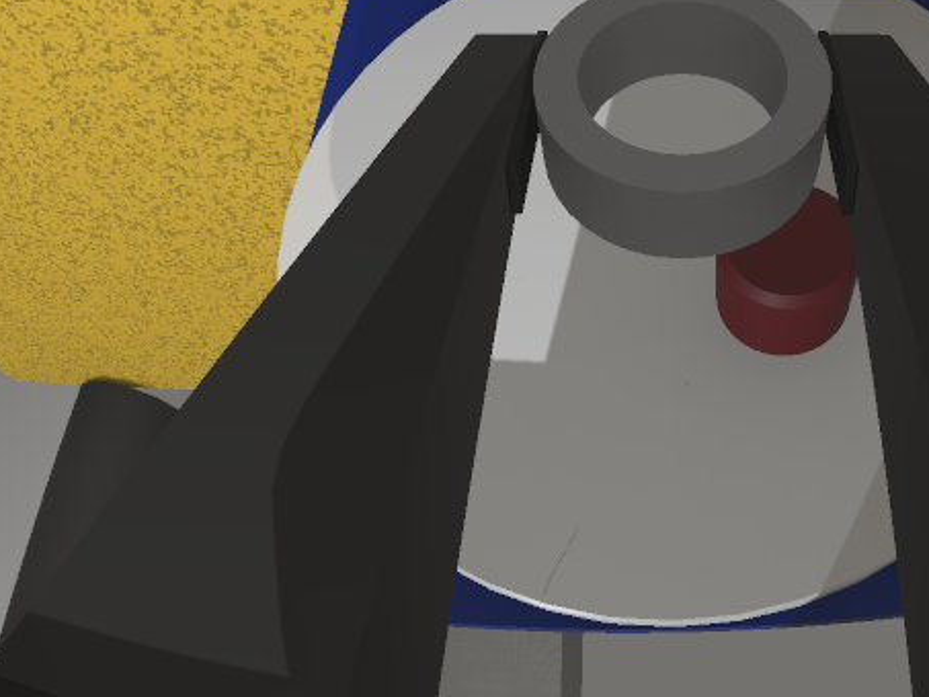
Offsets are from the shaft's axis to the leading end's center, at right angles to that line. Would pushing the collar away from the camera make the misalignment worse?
No
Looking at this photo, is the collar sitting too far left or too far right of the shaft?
It's sitting too far left.
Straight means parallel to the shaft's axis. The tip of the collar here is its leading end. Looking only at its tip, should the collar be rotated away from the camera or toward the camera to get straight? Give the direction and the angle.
Away from the camera, 4.4°
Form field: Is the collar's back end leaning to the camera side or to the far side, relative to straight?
The back end leans 4.4° to the far side.
